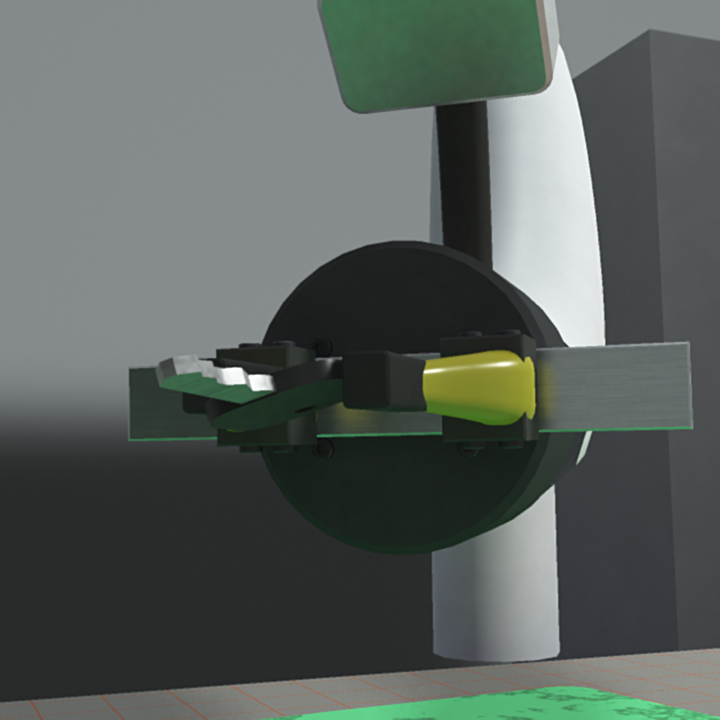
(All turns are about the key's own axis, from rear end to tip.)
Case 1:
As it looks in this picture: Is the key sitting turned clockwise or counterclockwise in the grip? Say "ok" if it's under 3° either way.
counterclockwise

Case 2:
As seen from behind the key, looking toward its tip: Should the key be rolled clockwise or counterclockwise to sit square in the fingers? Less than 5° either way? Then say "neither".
counterclockwise
